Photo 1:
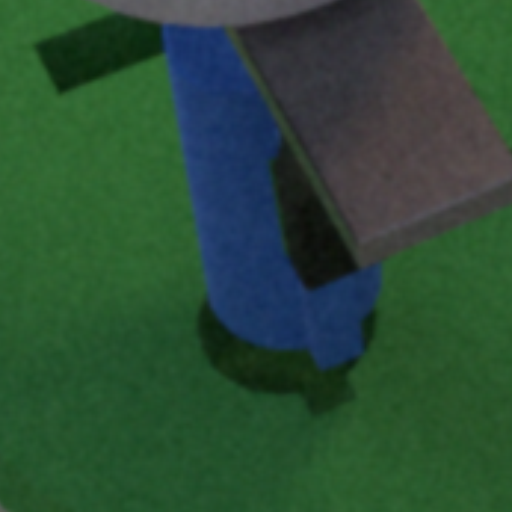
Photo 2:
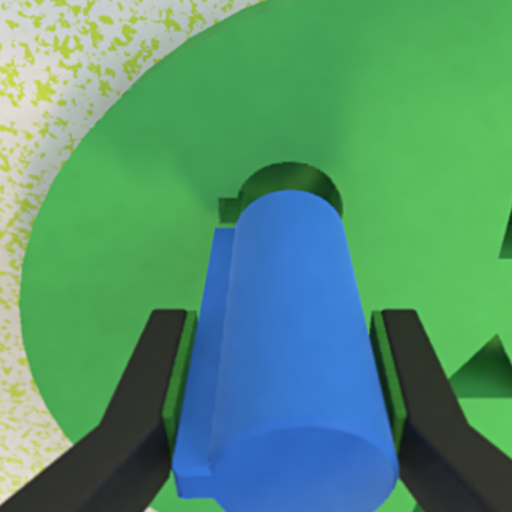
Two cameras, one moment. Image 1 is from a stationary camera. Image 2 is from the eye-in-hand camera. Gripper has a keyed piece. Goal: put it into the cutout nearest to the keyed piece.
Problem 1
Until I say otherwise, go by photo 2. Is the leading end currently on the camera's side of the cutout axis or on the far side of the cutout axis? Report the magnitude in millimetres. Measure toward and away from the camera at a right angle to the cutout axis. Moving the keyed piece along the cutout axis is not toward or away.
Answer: Far side, 2.1 mm

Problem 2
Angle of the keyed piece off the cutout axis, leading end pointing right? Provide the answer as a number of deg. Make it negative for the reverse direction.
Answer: -1
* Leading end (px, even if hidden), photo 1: (295, 280)
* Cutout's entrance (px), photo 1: (287, 319)
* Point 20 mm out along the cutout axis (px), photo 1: (276, 244)
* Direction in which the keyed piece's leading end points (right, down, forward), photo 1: [-0.02, 0.62, 0.79]
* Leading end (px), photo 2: (289, 237)
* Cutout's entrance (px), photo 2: (288, 211)
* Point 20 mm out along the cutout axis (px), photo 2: (289, 257)
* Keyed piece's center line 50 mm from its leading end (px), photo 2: (299, 414)
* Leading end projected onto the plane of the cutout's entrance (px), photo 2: (289, 218)
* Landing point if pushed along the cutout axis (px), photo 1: (300, 314)
